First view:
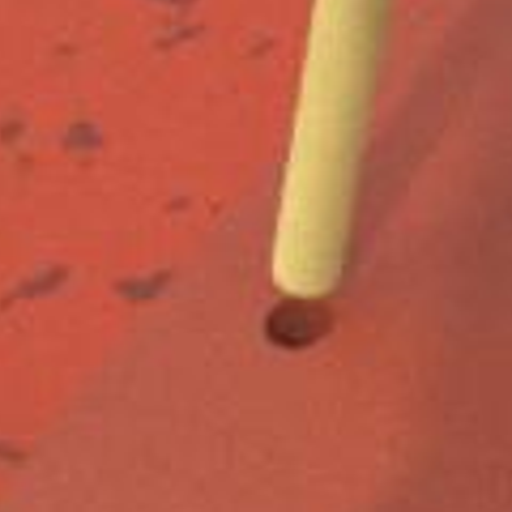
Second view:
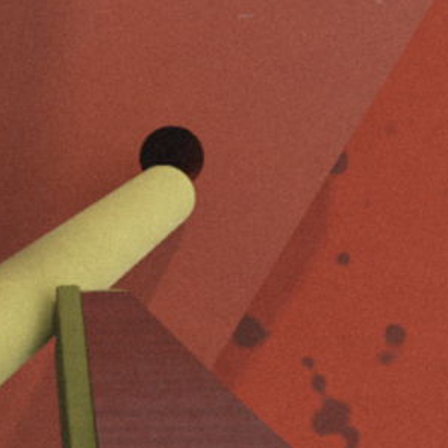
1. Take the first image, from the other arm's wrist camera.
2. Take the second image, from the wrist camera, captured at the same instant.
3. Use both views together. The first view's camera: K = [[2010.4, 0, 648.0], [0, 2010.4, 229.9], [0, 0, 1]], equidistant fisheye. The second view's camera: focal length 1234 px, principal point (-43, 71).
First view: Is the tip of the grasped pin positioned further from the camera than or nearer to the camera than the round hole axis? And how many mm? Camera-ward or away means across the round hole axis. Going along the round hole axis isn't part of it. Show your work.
Tip at (306, 271), round hole at (299, 321)
Gap along the axis ≈ 2.0 mm
Pushed straight in, it lands at (312, 291)
Its miss has a component of 24.4 px further from the camera
Scale that way ≈ 10.11 px/mm
Offset = 24.4 / 10.11 = 2.4 mm
Answer: Further, 2.4 mm

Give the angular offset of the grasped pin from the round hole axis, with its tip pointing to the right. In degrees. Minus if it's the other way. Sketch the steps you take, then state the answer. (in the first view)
Tip at (306, 271)
20 mm back along its center line: (346, 50)
If it were straight, that would be at (241, 52)
The difference has a component of 101.1 px to the right
At about 15.84 px/mm, that's 101.1 / 15.84 = 6.4 mm
Its back end leans asin(6.4 / 20) = 19° that way, so its tip points to the left
Answer: -19
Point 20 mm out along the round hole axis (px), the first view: (232, 106)
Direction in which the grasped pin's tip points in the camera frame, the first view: [-0.24, 0.71, 0.66]
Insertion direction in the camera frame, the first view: [0.09, 0.70, 0.71]
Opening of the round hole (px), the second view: (171, 157)
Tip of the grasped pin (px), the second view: (164, 196)
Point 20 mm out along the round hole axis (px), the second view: (207, 203)
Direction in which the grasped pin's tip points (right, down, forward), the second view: [0.38, -0.08, 0.92]
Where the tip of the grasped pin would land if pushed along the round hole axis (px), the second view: (161, 191)
